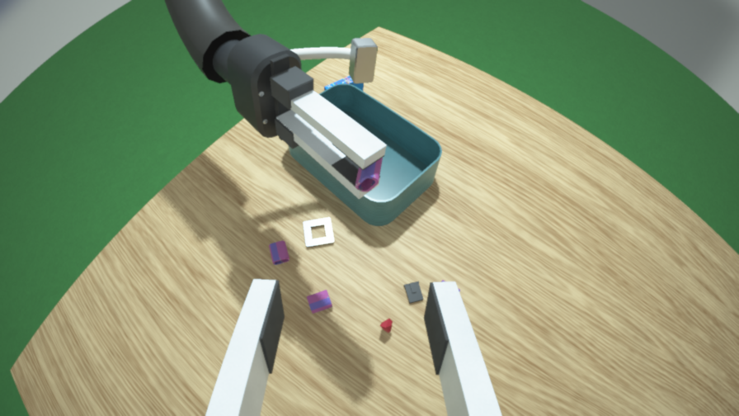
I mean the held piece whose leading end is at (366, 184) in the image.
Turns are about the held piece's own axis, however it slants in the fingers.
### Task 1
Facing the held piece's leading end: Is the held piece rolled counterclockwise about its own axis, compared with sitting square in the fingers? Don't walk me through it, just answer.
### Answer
No
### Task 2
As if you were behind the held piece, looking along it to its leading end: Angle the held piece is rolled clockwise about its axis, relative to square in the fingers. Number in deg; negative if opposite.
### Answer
-24
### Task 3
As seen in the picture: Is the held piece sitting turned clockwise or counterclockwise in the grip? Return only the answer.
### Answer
Clockwise
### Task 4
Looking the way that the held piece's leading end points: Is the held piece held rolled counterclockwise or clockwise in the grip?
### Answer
Counterclockwise
